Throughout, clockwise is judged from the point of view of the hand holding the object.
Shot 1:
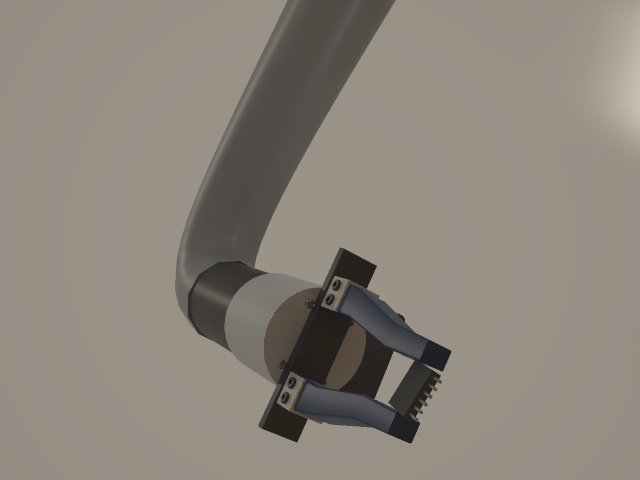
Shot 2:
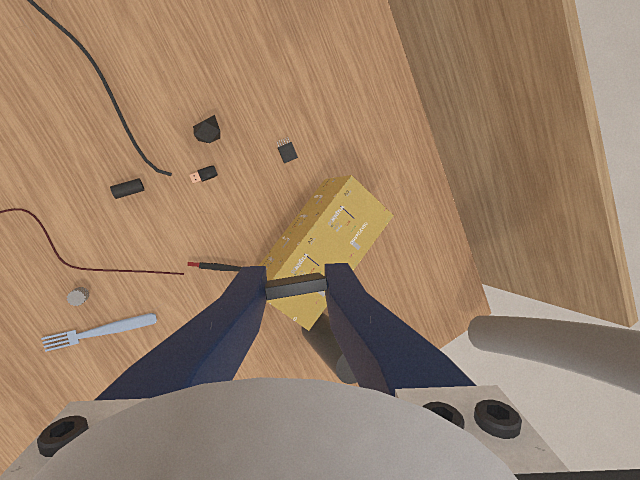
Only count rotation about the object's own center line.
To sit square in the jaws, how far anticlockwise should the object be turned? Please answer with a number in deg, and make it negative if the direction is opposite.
-6.9
